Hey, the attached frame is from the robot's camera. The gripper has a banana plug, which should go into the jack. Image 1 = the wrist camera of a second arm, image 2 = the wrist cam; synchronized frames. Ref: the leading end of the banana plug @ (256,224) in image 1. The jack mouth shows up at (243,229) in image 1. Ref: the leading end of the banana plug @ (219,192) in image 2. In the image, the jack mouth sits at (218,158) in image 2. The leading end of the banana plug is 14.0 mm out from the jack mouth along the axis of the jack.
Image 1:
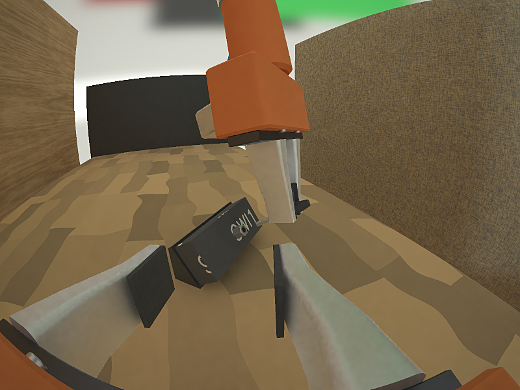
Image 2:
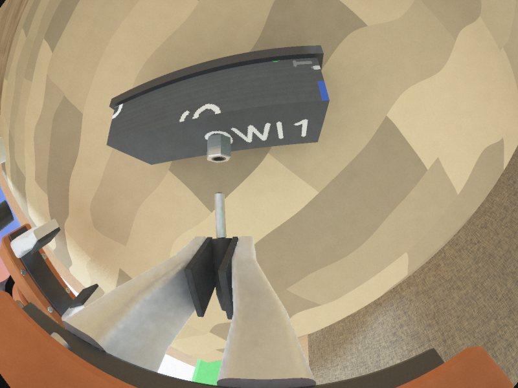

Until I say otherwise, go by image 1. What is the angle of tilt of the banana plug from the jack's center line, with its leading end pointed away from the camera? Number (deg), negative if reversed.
0

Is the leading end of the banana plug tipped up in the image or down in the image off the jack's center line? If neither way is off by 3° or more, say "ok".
ok
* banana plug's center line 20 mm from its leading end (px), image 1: (277,215)
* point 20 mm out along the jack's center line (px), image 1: (262,221)
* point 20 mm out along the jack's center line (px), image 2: (219,207)
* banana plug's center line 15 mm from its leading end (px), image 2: (221,230)
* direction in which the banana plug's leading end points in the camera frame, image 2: [-0.07, -0.98, 0.16]
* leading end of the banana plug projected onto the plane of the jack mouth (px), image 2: (218,158)
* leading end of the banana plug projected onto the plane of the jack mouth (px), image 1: (243,229)
